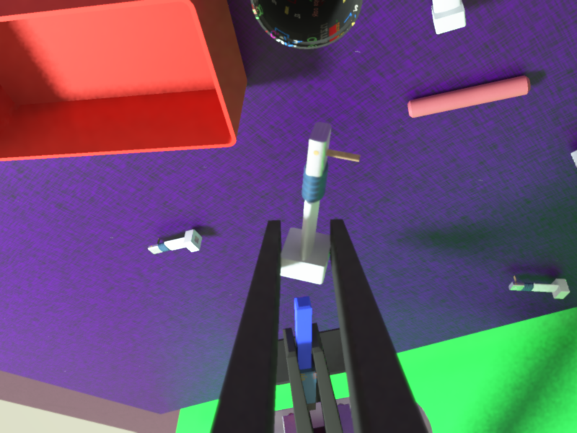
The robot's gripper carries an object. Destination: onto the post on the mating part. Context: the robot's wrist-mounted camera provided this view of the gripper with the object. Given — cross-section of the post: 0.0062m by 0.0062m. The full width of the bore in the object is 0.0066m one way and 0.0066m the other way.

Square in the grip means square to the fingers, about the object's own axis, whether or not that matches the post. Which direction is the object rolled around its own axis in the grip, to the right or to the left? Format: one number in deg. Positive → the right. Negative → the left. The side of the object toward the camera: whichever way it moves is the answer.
-14
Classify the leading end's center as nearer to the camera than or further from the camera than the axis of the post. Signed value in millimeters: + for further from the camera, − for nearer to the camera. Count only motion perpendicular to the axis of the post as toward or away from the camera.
-5
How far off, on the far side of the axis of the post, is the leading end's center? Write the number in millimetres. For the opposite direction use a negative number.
-5
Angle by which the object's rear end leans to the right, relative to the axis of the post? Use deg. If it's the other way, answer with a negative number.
5
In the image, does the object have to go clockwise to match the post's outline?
No.
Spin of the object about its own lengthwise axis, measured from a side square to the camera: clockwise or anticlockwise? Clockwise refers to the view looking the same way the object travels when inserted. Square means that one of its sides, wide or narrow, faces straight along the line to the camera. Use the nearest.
Clockwise
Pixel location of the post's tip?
[303, 301]
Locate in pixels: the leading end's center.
[305, 264]
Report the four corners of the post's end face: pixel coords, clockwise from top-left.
[296, 298], [307, 296], [309, 305], [298, 307]
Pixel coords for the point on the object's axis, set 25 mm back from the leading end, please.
[311, 212]
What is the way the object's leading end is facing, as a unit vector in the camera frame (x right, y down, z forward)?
[-0.06, 0.74, 0.67]
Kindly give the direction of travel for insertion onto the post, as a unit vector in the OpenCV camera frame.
[0.03, 0.73, 0.69]
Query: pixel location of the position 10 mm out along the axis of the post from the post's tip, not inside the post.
[302, 286]
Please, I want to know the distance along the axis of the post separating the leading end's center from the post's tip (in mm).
29
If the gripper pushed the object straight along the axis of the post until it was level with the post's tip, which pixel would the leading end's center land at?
[305, 311]
